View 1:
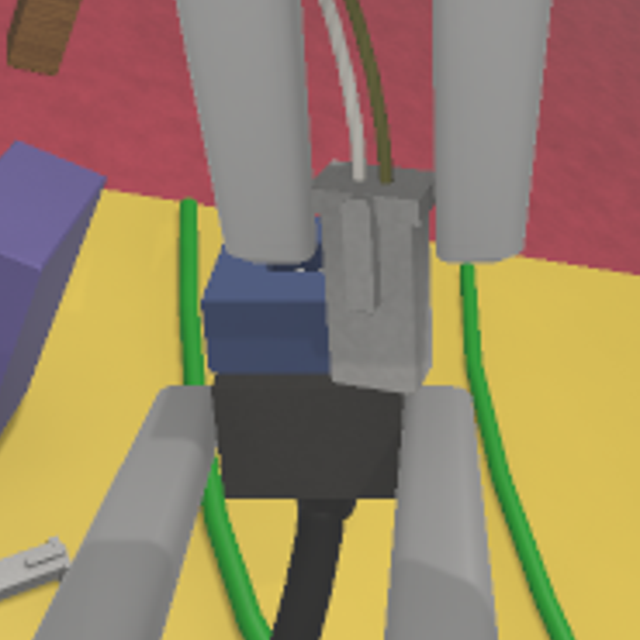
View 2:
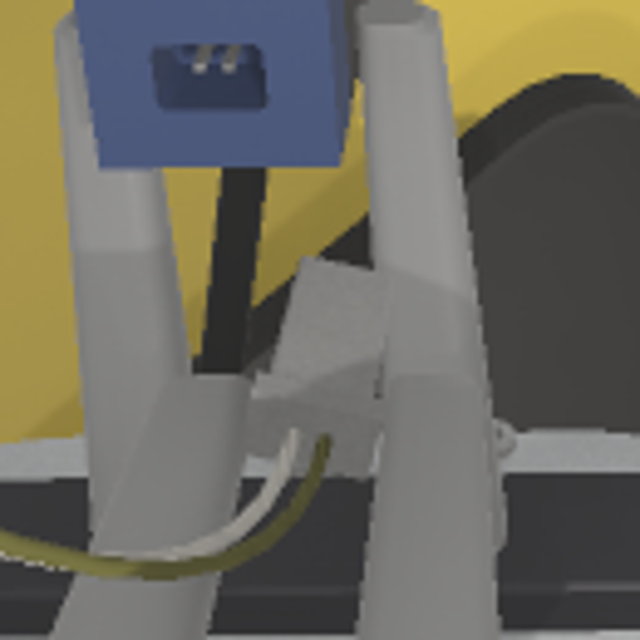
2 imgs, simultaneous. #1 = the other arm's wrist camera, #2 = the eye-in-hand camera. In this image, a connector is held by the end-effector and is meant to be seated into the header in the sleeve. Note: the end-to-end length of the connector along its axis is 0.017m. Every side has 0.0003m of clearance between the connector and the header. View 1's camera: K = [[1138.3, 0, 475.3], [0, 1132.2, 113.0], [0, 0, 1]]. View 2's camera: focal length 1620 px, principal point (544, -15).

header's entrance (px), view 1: (310, 256)
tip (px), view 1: (382, 374)
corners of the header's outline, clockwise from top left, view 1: (273, 241), (355, 241), (349, 272), (263, 271)
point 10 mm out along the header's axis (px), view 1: (303, 160)
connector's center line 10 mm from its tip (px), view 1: (377, 261)
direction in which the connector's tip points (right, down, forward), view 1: [0.01, 0.93, 0.37]
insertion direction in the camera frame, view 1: [0.00, 0.91, 0.42]
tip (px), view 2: (342, 288)
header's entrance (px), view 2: (209, 78)
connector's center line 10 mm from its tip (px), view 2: (324, 371)
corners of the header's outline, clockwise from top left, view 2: (149, 45), (262, 44), (268, 110), (157, 111)
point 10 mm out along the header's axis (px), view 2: (180, 157)
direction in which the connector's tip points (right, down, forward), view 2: [0.01, -0.39, 0.92]
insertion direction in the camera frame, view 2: [0.00, -0.44, 0.90]
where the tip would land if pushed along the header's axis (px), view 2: (342, 285)
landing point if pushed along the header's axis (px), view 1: (383, 377)

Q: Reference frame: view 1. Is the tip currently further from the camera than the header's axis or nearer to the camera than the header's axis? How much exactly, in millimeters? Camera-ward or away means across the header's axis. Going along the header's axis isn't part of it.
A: 18.5 mm nearer

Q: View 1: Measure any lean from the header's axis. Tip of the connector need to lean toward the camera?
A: No

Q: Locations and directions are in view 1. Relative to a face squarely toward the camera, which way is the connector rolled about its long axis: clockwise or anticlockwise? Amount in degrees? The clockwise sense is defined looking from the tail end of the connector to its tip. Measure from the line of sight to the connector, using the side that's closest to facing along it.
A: 21° clockwise

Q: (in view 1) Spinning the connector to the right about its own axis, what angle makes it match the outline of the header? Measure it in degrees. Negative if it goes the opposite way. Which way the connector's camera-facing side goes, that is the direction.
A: 15

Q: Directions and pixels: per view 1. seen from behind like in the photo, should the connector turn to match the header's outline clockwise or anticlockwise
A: anticlockwise

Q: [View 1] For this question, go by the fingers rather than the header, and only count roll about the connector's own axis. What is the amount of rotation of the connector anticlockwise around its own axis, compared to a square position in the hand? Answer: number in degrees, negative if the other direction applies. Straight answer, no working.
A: -16
